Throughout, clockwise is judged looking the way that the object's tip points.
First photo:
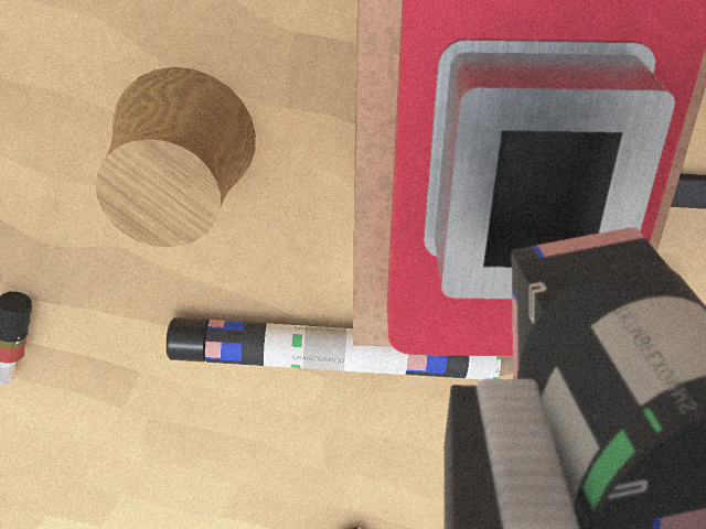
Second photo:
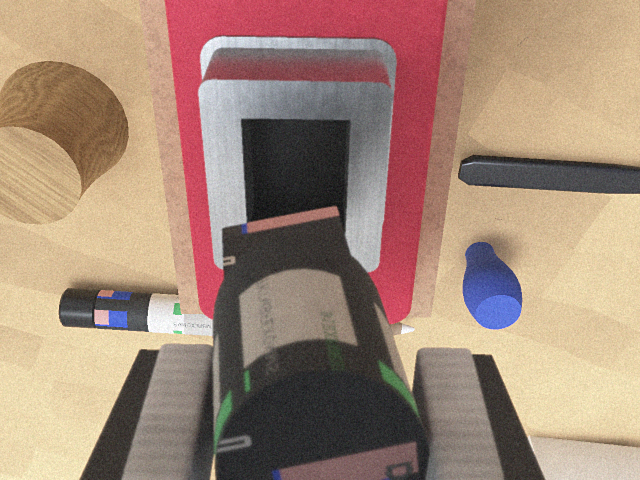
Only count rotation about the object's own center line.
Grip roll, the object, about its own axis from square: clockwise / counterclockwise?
Counterclockwise
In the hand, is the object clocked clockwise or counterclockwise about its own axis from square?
Counterclockwise
